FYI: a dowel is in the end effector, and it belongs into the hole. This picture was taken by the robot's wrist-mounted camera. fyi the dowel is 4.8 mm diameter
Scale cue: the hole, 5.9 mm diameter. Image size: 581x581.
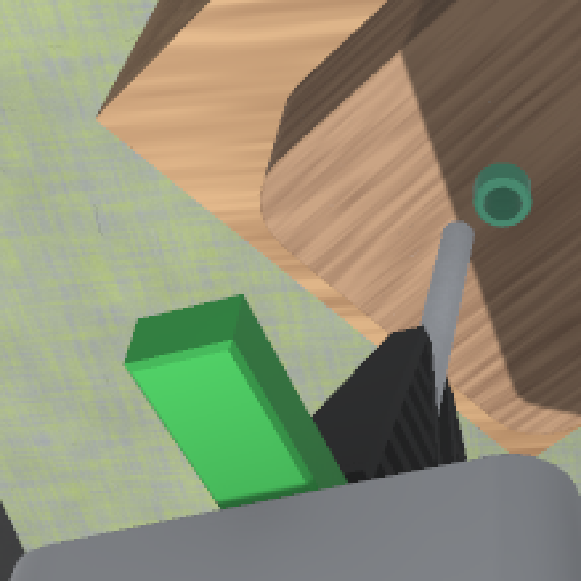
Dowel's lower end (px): [458, 234]
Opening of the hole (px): [502, 204]
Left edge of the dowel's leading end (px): [442, 233]
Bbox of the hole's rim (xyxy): [483, 187, 522, 220]
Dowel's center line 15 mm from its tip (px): [445, 292]
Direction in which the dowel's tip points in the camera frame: [0.12, -0.59, 0.80]
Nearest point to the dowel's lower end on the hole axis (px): [503, 225]
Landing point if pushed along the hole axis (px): [459, 212]

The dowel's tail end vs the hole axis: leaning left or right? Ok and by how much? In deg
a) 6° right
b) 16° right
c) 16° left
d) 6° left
d

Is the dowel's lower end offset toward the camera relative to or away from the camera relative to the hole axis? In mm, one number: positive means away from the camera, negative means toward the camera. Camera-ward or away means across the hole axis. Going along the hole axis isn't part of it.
1.5

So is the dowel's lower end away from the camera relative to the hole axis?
Yes

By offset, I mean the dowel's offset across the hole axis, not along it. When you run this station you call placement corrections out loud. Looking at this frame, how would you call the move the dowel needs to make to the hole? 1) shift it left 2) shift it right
2

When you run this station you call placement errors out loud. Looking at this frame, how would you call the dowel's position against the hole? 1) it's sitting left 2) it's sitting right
1
